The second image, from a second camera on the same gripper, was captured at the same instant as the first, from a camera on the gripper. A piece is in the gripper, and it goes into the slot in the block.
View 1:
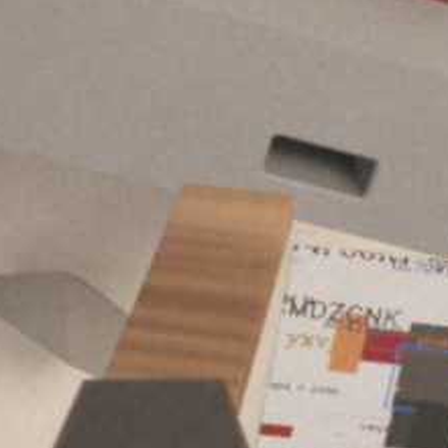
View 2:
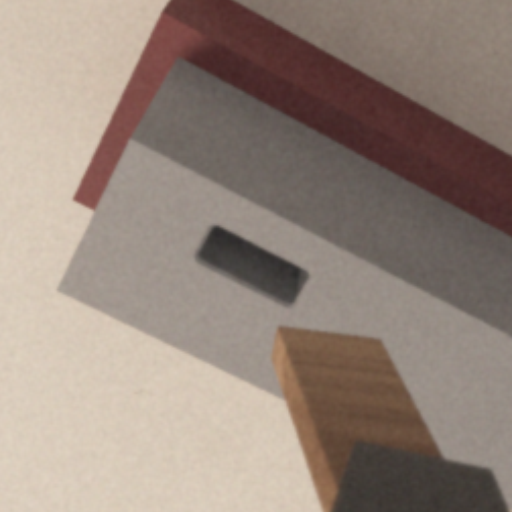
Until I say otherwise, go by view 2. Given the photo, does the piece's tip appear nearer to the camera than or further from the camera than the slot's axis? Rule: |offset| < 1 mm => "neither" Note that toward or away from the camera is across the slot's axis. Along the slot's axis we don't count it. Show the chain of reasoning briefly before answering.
View 2: leading end at [326, 347], slot at [253, 266]
View 1: leading end at [238, 202], slot at [319, 168]
Let g be the gap along the axis, d the offset away from view 2's camera, and s the offset to the right in view 2
s ≈ 12.1 mm
In view 2 it looks 8.0 mm out along the axis: 0.44 g + 0.9 d - 0.06 s = 8.0
In view 1 it looks 2.0 mm out along the axis: 0.42 g - 0.88 d - 0.22 s = 2.0
Solving: g = 15.5 mm, d = 2.1 mm
Answer: further
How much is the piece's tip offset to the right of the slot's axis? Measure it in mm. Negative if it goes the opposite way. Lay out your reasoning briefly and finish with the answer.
Leading end at [326, 347], slot at [253, 266]
Gap along the axis ≈ 15.5 mm
Pushed straight in, it lands at [333, 297]
Its miss has a component of 84.2 px to the right
Scale that way ≈ 6.94 px/mm
Offset = 84.2 / 6.94 = 12.1 mm
Answer: 12.1
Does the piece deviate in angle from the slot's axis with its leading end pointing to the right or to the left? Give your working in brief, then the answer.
Leading end at [326, 347]
20 mm back along its center line: [354, 413]
If it were straight, that would be at [314, 425]
The difference has a component of 36.0 px to the right
At about 8.16 px/mm, that's 36.0 / 8.16 = 4.4 mm
Its rear end leans asin(4.4 / 20) = 13° that way, so its leading end points to the left
Answer: left
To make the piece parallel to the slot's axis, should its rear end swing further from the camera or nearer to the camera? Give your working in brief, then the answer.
Leading end at [326, 347]
20 mm back along its center line: [354, 413]
If it were straight, that would be at [314, 425]
The difference has a component of 17.4 px nearer to the camera
At about 6.95 px/mm, that's 17.4 / 6.95 = 2.5 mm
Its rear end leans asin(2.5 / 20) = 7° that way, so its leading end points further from the camera
Answer: further
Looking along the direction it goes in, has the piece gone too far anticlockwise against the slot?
Yes
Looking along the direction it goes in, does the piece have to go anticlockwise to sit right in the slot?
No
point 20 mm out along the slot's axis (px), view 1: [333, 231]
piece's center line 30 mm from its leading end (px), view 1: [190, 343]
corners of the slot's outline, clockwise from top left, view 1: [273, 135], [378, 162], [363, 200], [260, 173]
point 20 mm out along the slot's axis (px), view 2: [235, 331]
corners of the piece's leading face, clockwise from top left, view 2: [279, 327], [377, 339], [370, 367], [273, 356]
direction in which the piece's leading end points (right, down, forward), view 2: [-0.24, -0.42, 0.88]
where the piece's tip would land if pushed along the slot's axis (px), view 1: [234, 155]
